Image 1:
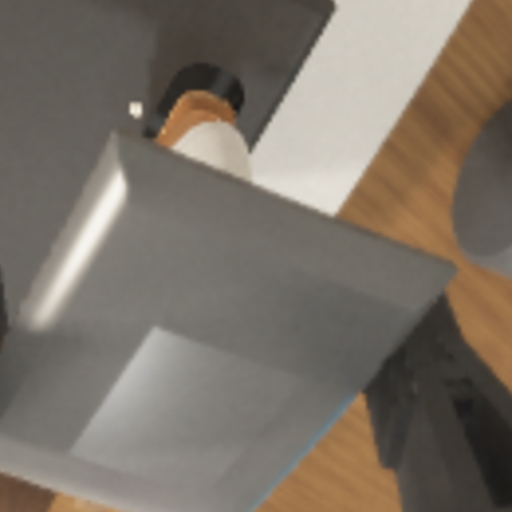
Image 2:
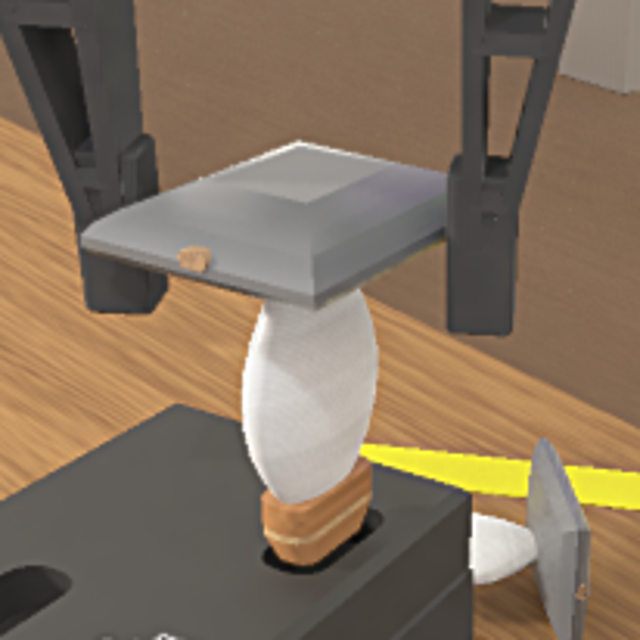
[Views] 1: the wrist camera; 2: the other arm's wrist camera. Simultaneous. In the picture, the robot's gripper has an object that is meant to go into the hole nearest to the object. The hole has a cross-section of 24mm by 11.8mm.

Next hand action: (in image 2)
It's lined up and straight, so guide it straight in.

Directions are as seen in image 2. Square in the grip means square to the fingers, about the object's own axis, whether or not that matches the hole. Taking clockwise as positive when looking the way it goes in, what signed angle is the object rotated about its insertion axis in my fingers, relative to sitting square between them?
26°

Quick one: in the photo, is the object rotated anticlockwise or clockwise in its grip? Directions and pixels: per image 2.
It's rotated clockwise in its grip.
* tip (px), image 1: [183, 136]
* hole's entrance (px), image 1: [186, 130]
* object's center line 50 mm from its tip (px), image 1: [182, 357]
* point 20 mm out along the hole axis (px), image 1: [186, 200]
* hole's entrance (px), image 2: [324, 537]
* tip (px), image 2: [320, 539]
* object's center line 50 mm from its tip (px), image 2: [306, 238]
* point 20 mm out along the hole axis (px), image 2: [319, 426]
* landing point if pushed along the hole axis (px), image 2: [320, 539]
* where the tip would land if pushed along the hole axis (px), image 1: [183, 136]
